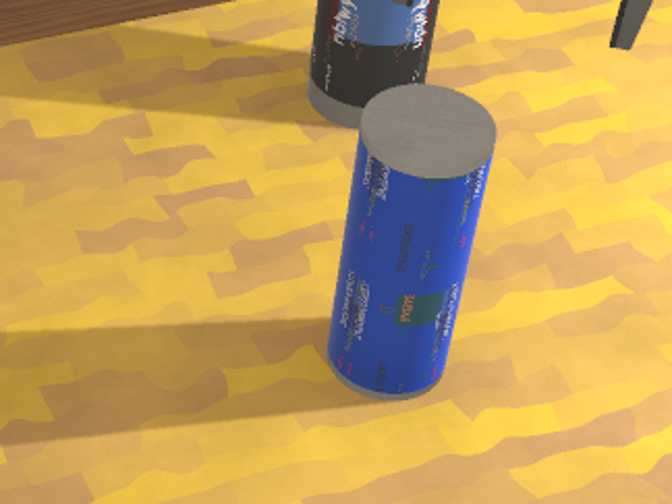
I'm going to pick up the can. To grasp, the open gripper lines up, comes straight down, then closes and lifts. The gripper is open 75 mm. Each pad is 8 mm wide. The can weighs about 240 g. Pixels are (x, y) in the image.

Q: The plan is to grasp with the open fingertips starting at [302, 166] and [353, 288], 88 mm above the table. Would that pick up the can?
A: No
